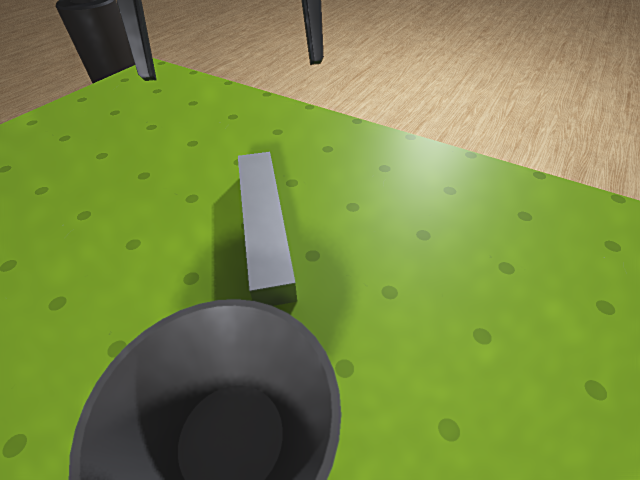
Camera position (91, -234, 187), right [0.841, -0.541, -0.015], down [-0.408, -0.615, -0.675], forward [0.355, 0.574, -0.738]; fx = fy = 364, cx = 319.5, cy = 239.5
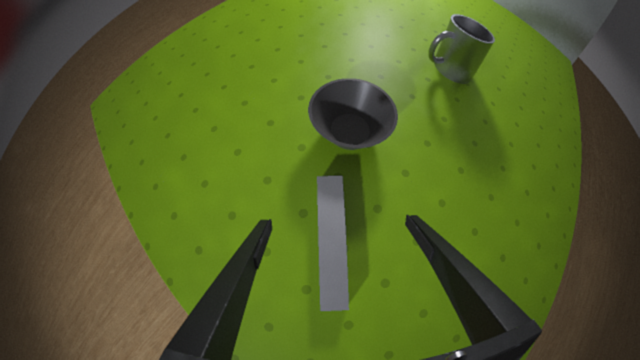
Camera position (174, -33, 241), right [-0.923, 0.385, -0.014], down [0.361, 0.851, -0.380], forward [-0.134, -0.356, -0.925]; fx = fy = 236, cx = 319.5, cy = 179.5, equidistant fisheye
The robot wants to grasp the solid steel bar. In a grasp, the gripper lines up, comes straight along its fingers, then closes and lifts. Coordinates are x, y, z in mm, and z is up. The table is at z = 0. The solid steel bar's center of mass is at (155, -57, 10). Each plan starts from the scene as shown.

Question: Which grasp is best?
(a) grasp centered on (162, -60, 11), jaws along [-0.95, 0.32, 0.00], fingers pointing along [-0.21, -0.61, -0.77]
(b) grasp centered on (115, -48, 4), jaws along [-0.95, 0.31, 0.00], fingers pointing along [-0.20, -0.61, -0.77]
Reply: (a)

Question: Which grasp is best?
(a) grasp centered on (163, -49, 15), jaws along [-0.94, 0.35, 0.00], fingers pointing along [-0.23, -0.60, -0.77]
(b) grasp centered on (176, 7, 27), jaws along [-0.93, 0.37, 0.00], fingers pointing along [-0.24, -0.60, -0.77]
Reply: (a)

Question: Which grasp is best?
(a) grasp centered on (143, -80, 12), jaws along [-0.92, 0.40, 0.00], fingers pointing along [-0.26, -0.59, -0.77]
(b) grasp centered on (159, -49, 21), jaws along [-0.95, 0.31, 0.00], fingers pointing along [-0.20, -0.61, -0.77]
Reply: (a)

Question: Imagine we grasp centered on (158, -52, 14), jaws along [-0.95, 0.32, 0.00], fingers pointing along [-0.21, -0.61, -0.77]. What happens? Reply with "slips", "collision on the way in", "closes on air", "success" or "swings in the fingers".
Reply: success

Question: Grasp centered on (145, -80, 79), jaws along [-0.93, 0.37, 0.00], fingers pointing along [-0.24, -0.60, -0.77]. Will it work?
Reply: No.

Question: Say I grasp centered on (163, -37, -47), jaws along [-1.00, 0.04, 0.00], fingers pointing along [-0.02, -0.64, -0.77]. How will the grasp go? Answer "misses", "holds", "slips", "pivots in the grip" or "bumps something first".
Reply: bumps something first

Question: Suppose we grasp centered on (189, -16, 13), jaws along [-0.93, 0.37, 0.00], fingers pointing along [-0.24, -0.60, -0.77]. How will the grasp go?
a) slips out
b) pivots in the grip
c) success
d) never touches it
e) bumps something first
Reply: b

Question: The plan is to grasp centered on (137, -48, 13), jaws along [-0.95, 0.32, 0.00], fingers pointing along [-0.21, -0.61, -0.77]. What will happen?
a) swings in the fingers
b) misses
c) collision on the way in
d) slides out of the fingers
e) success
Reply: e
